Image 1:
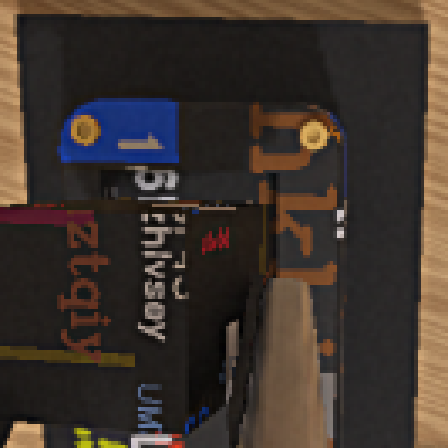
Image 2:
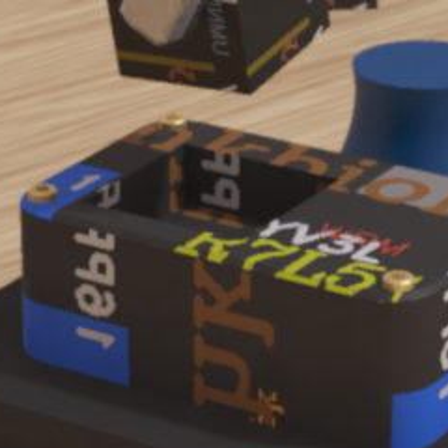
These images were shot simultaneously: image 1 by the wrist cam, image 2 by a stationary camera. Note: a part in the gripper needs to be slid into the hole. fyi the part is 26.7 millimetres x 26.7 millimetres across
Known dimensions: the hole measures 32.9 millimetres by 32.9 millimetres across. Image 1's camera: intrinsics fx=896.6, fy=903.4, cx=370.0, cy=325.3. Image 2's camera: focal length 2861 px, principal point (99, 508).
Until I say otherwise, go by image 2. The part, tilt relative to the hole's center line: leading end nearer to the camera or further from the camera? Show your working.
If it were straight, the part would be seen about 71° from end-on
It's seen about 65° from end-on
Its back end leans 71 - 65 = 6° nearer to the camera, so its leading end points further from the camera
Answer: further

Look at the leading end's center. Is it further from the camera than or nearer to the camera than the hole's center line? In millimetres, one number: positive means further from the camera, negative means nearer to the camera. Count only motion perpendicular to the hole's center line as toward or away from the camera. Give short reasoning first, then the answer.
Image 2: leading end at (225, 51), hole at (211, 190)
Image 1: leading end at (190, 283), hole at (190, 259)
Let g be the gap along the axis, d the offset away from image 2's camera, and s the offset to the right in image 2
s ≈ 2.3 mm
In image 2 it looks 23.7 mm out along the axis: 0.93 g + 0.37 d = 23.7
In image 1 it looks 2.6 mm out along the axis: 0.25 g - 0.96 d + 0.15 s = 2.6
Solving: g = 23.9 mm, d = 3.9 mm
Answer: 3.9

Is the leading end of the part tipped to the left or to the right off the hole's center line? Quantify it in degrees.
8° right

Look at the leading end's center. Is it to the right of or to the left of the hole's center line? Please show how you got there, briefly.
Leading end at (225, 51), hole at (211, 190)
Gap along the axis ≈ 24.0 mm
Pushed straight in, it lands at (224, 182)
Its miss has a component of 13.1 px to the right
Scale that way ≈ 5.7 px/mm
Offset = 13.1 / 5.7 = 2.3 mm
Answer: right
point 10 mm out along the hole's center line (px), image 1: (180, 268)
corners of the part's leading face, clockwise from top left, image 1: (111, 197), (271, 203), (269, 369), (115, 359)
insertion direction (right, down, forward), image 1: [-0.01, -0.24, 0.97]
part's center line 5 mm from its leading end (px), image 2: (221, 25)
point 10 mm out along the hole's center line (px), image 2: (211, 136)
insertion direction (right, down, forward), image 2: [0.02, 0.88, 0.47]
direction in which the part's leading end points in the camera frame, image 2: [0.16, 0.82, 0.56]
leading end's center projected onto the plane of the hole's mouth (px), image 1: (214, 259)

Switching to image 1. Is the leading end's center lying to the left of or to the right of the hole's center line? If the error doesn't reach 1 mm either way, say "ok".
right

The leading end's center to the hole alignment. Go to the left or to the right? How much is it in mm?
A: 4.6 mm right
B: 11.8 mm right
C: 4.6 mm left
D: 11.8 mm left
C
